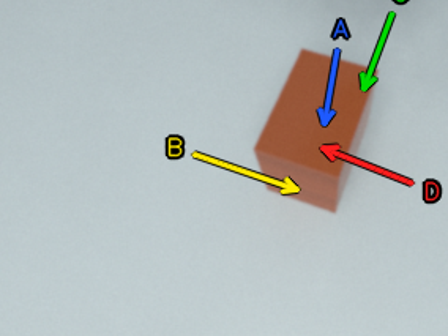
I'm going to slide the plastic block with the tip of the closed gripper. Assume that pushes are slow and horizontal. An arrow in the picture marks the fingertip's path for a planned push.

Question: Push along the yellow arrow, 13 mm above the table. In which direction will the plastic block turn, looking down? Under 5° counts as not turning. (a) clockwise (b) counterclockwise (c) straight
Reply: b
